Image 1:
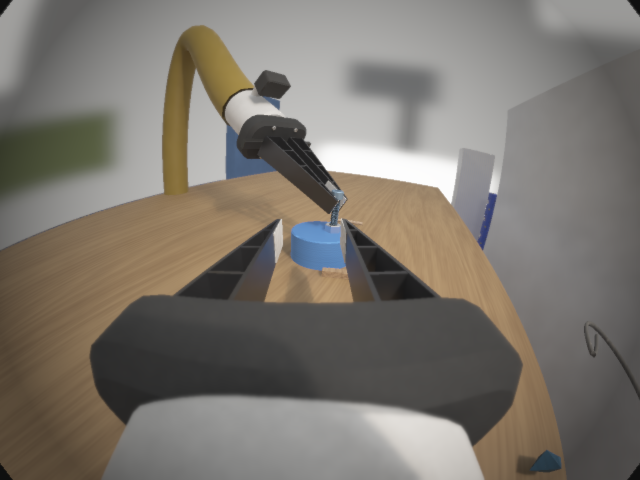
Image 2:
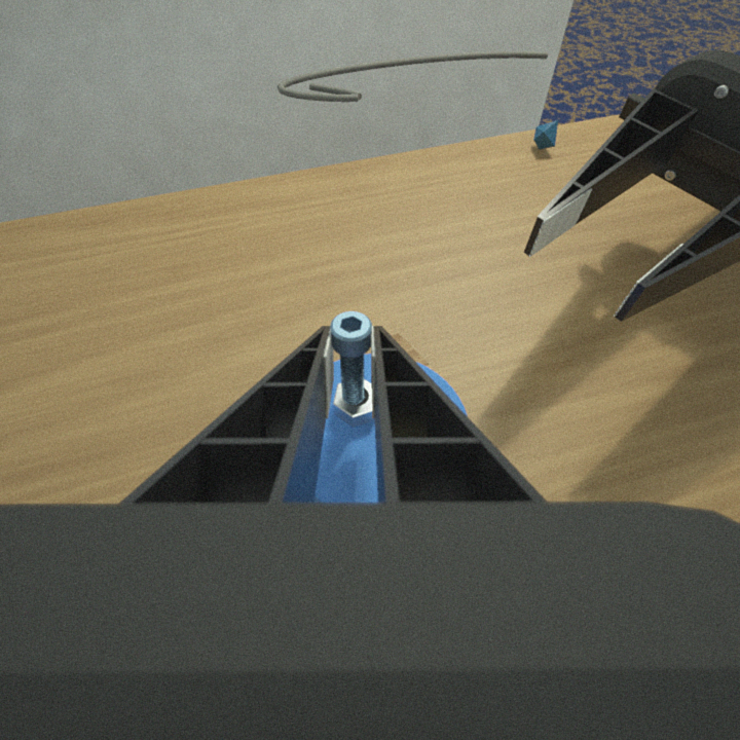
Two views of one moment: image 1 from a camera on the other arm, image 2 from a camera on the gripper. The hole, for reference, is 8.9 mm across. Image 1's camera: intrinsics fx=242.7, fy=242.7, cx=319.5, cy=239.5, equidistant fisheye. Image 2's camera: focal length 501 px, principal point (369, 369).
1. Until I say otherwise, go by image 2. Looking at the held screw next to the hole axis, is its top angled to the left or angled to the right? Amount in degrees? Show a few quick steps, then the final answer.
Lower end at (353, 396)
30 mm back along its center line: (351, 336)
If it were straight, that would be at (351, 340)
The difference has a component of 0.4 px to the right
At about 3.33 px/mm, that's 0.4 / 3.33 = 0.1 mm
Its top leans asin(0.1 / 30) = 0° that way
=> 0°
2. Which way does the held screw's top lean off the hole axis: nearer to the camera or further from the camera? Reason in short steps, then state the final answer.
If it were straight, the held screw would be seen about 34° from end-on
It's seen about 37° from end-on
Its top leans 37 - 34 = 3° further from the camera, so its lower end points nearer to the camera
=> Further
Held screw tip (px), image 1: (333, 223)
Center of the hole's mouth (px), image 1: (333, 224)
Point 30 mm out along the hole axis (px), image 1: (335, 196)
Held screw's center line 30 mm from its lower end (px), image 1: (337, 195)
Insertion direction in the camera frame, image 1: [-0.07, 0.93, 0.37]
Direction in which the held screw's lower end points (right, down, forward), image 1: [-0.10, 0.91, 0.40]
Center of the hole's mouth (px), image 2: (356, 395)
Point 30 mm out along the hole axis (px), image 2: (355, 339)
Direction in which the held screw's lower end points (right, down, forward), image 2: [-0.01, 0.64, 0.77]
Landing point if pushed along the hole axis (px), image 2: (353, 396)
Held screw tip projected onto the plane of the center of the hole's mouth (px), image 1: (333, 224)
